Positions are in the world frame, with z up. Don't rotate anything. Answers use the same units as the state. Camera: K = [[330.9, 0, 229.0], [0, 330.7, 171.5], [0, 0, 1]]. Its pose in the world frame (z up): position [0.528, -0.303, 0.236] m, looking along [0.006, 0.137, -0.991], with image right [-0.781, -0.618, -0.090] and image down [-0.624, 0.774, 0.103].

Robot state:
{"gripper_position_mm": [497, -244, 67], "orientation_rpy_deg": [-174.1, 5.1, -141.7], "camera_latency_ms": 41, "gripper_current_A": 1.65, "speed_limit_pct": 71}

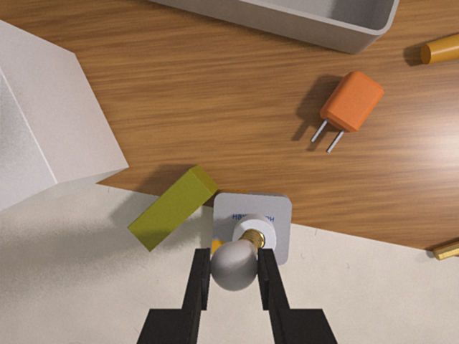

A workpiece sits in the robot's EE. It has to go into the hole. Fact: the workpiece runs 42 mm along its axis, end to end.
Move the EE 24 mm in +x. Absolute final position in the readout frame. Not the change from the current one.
[521, -244, 67]

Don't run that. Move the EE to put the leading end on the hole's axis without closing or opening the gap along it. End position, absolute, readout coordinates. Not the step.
[494, -240, 67]
